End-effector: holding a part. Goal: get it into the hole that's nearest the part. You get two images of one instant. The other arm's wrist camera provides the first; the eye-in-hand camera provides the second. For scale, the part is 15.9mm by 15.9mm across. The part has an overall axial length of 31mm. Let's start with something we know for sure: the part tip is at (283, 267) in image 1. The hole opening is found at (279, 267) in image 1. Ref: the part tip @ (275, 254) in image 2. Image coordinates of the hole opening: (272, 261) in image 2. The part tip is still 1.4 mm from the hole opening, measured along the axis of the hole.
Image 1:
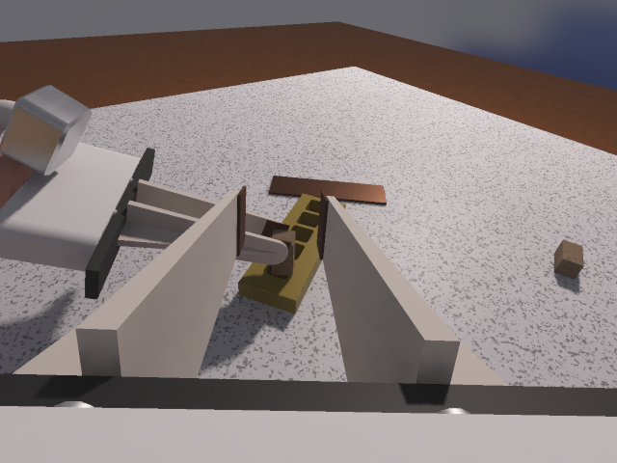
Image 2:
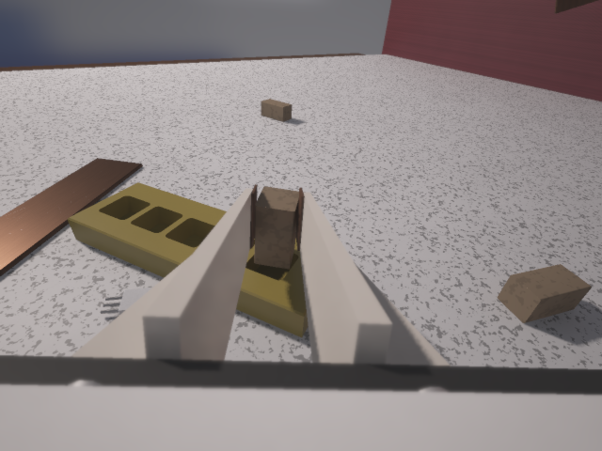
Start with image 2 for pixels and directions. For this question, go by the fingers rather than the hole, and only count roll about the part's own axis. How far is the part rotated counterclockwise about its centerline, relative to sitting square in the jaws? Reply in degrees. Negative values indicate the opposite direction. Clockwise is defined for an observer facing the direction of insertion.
-10
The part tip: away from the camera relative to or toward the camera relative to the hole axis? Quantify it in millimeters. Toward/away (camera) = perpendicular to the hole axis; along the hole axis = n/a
2.9 mm away
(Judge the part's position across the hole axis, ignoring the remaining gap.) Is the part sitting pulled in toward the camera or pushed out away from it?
Pushed out away from the camera, 2.9 mm.
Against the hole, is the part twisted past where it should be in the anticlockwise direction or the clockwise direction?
anticlockwise
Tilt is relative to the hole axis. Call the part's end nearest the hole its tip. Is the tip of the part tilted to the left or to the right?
The tip is tilted to the left.
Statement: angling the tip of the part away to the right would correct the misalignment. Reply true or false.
true
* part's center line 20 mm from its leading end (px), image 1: (283, 248)
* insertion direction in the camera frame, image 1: [-0.07, 0.78, 0.62]
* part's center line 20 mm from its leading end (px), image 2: (277, 219)
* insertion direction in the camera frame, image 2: [-0.06, 0.81, 0.58]
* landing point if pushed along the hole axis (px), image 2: (275, 256)
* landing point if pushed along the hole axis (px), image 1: (282, 268)
